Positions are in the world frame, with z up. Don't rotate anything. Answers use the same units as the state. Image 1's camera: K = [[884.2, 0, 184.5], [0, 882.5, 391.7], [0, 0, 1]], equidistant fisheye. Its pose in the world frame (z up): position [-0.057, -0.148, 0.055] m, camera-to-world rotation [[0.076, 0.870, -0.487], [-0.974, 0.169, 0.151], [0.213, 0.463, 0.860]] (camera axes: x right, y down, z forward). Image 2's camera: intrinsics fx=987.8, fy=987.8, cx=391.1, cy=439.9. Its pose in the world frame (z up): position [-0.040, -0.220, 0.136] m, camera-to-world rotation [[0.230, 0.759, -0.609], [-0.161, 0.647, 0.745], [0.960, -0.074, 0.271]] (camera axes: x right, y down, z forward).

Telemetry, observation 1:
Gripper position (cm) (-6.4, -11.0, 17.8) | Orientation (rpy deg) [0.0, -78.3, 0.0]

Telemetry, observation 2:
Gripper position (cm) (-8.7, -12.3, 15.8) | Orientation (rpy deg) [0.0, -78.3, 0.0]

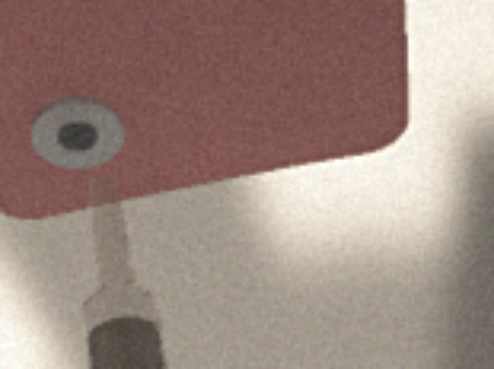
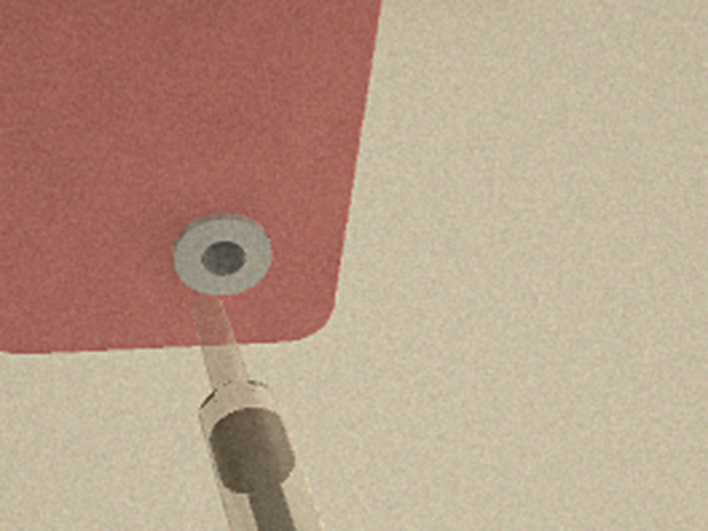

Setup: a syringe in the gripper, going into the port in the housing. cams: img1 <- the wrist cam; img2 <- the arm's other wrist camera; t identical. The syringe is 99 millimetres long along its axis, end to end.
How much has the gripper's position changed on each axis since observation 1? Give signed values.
(-2.3, -1.3, -2.0)
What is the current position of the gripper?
(-8.7, -12.3, 15.8)
